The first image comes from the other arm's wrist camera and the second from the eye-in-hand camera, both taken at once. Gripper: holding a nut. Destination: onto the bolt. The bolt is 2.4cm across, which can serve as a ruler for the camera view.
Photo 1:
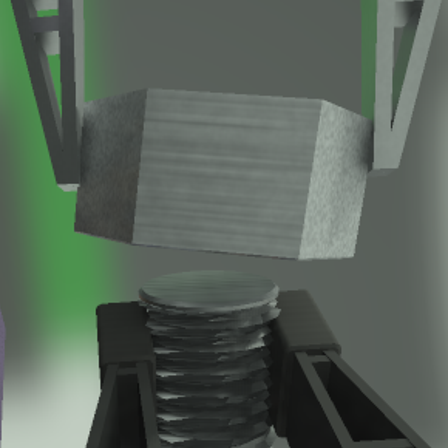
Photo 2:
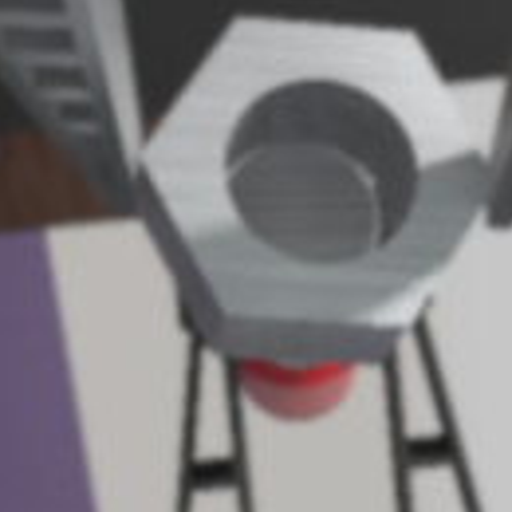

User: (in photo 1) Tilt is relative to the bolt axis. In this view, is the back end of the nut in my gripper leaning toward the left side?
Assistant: No

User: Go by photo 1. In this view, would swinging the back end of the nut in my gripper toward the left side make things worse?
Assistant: No

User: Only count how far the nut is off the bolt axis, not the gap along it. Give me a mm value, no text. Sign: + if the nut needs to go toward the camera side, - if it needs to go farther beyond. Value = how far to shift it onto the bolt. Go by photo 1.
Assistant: -2.4

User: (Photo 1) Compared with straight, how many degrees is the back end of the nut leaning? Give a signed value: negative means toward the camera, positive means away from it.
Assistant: +8°

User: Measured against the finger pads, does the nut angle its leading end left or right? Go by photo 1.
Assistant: Left

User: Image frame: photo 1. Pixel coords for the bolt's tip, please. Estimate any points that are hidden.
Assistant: (207, 285)

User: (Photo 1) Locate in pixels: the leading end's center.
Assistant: (209, 245)

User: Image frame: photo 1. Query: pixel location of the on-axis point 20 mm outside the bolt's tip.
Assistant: (207, 161)

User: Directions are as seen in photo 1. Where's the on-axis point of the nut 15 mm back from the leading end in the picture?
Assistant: (221, 148)

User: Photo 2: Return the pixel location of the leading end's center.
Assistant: (300, 224)

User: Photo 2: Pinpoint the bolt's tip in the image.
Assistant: (298, 218)

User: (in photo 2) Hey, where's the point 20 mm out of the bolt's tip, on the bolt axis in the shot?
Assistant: (298, 185)

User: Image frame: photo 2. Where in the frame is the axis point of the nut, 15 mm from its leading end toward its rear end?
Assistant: (315, 185)

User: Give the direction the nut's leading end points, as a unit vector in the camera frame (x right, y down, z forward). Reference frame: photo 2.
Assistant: [-0.14, 0.24, 0.96]

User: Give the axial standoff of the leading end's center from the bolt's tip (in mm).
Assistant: 7.2 mm

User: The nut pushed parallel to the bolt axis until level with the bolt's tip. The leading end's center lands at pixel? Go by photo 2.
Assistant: (300, 235)

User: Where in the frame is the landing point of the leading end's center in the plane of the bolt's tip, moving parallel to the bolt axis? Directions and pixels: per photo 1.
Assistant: (209, 288)
